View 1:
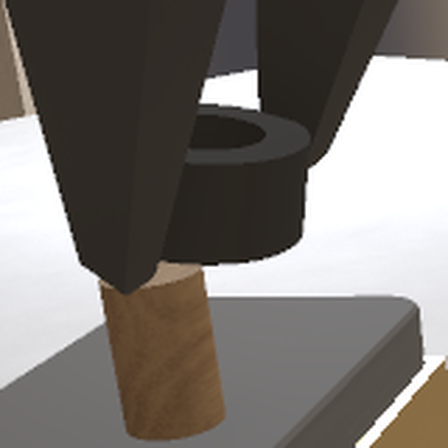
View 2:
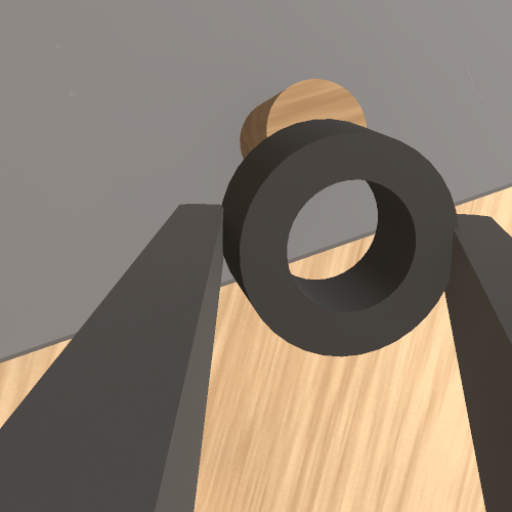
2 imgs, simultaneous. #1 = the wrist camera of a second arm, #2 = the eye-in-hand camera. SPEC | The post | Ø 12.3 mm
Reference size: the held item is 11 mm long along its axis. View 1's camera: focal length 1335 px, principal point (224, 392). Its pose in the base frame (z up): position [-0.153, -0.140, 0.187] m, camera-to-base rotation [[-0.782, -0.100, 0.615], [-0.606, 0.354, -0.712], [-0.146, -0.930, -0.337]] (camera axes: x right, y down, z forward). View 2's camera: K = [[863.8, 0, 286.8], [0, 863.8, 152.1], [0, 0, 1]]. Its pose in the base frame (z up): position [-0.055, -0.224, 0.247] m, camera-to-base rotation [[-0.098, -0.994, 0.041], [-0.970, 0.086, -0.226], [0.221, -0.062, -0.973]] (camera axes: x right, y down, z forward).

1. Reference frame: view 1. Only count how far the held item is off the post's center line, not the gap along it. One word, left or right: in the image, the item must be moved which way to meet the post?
left
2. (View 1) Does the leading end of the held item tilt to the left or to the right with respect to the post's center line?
Left
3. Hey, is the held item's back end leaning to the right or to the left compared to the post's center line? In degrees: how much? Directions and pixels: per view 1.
Right, 10.4°
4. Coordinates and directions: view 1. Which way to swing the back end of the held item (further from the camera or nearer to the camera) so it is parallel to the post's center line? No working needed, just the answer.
Further
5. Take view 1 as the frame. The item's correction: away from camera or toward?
Away from the camera.
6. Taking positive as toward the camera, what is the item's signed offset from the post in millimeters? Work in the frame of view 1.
+8.8 mm
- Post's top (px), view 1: (150, 272)
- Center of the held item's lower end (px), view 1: (198, 227)
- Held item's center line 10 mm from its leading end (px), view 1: (202, 138)
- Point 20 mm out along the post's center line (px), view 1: (120, 100)
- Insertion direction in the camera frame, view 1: [0.15, 0.93, 0.34]
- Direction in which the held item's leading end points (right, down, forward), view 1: [-0.05, 0.89, 0.45]
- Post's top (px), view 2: (317, 130)
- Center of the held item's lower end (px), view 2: (320, 220)
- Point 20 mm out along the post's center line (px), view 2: (370, 112)
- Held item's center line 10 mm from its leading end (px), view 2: (350, 244)
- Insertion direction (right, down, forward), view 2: [-0.22, 0.06, 0.97]
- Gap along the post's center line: 6.3 mm
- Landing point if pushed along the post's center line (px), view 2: (306, 220)
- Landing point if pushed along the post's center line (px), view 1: (207, 283)
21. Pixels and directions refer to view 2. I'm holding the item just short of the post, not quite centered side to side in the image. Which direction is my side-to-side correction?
Rightward.
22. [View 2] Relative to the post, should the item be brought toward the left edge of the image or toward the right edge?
It should be brought toward the right edge.
